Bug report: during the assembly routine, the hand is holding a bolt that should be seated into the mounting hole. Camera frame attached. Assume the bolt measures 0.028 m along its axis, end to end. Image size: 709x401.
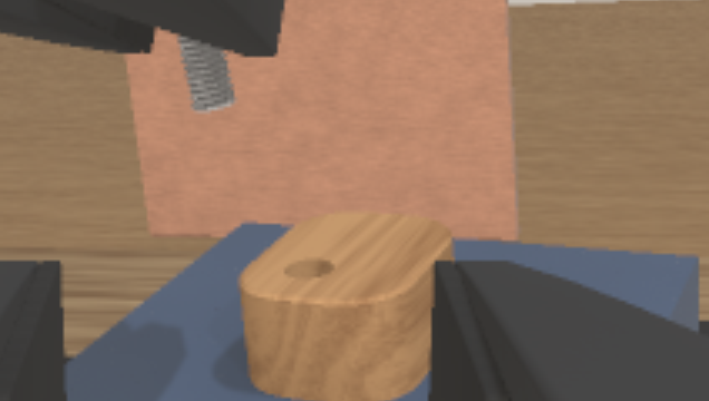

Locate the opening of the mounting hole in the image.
(309, 268)
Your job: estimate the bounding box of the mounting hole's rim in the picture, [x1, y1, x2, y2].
[284, 259, 334, 278]
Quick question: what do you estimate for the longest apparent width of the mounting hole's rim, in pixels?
50 px
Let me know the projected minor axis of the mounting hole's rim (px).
19 px
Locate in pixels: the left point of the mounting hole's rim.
(284, 271)
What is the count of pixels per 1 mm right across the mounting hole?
5.7
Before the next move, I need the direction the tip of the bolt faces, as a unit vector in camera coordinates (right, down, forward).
[0.22, 0.94, 0.26]
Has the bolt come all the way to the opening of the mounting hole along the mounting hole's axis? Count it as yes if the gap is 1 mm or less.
No
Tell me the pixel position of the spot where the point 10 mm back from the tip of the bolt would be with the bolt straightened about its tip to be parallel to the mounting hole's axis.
(208, 49)
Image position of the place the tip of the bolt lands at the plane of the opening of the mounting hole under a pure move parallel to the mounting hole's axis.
(233, 264)
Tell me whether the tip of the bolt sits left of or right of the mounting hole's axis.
Left
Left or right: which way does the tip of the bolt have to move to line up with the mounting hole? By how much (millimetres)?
Right, 13.3 mm
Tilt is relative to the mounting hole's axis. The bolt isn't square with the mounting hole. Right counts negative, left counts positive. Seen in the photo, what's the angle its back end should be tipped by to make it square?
-6°
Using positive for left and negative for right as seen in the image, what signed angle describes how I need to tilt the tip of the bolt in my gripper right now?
6°
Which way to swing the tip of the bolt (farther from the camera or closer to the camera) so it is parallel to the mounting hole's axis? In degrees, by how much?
Farther, 3°
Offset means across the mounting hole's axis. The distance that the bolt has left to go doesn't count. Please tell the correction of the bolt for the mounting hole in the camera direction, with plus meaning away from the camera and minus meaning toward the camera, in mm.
-5.9 mm
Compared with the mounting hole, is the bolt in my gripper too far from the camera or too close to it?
It's too far from the camera.
